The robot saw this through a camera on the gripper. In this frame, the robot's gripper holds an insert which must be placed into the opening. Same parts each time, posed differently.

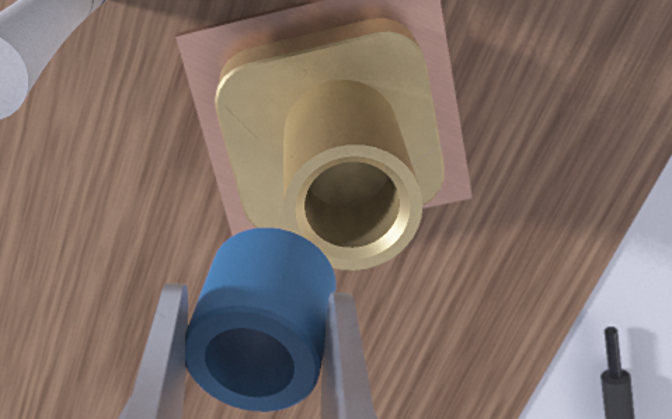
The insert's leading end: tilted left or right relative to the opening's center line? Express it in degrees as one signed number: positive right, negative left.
10
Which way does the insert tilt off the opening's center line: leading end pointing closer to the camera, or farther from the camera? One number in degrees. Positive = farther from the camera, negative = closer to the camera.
-8

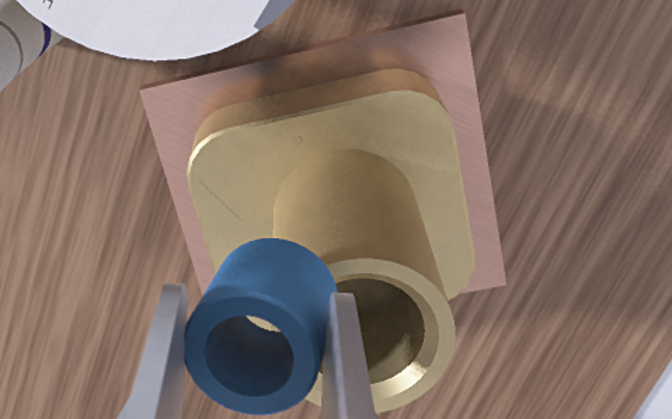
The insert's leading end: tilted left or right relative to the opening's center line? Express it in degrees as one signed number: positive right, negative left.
10
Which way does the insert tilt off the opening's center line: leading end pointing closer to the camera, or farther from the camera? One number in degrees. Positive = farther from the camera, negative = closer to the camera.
5

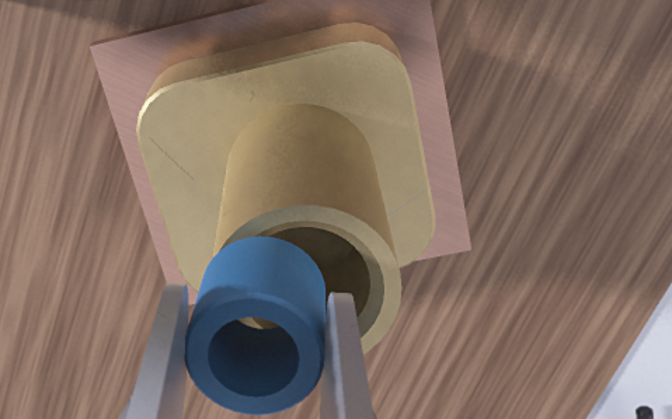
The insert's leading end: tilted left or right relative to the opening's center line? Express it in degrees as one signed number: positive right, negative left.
3
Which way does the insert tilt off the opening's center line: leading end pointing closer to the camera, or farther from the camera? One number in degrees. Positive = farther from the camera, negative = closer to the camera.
3

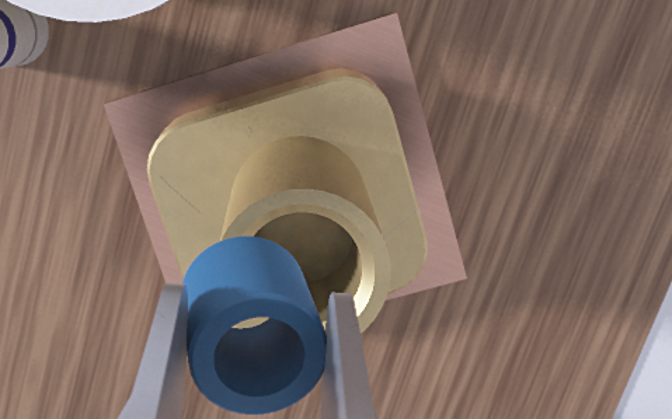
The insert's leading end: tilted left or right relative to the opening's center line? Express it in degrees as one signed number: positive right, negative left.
-9
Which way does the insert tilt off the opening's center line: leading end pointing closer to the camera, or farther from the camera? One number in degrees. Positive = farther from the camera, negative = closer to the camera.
-7

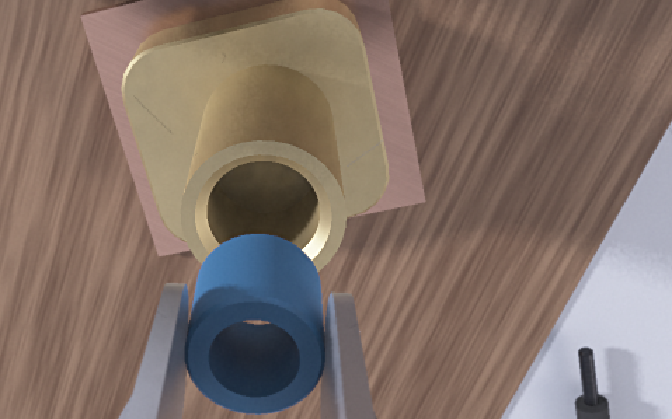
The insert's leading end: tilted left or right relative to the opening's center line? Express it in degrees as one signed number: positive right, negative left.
0
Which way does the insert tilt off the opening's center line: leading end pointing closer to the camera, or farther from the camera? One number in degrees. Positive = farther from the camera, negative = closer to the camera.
0

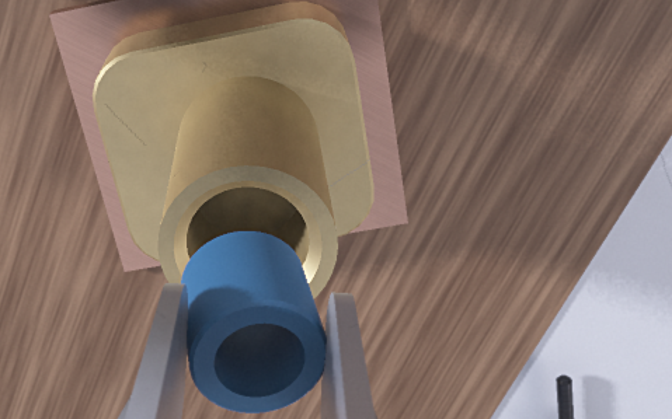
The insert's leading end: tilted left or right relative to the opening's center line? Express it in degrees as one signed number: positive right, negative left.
-7
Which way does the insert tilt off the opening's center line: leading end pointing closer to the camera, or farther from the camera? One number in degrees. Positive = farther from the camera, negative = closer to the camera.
-3
